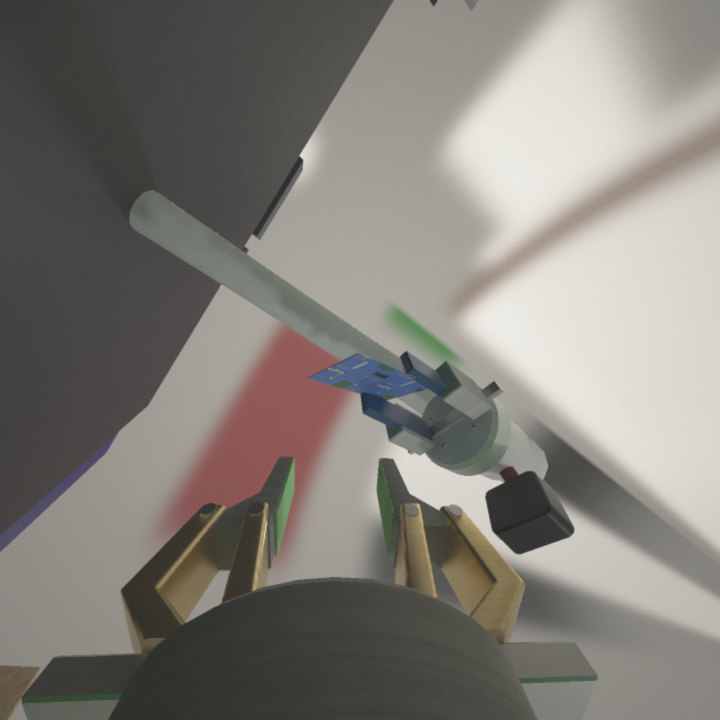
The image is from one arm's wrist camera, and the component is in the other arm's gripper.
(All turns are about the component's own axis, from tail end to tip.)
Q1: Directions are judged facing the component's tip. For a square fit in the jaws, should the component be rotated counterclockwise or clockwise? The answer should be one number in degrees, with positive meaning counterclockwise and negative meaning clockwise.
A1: 24
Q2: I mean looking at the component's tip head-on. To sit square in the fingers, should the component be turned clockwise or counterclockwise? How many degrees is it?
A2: counterclockwise, 24 degrees
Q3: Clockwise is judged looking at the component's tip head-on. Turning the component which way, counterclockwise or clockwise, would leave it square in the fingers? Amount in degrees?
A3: counterclockwise, 24 degrees
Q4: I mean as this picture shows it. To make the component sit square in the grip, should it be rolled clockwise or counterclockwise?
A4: counterclockwise
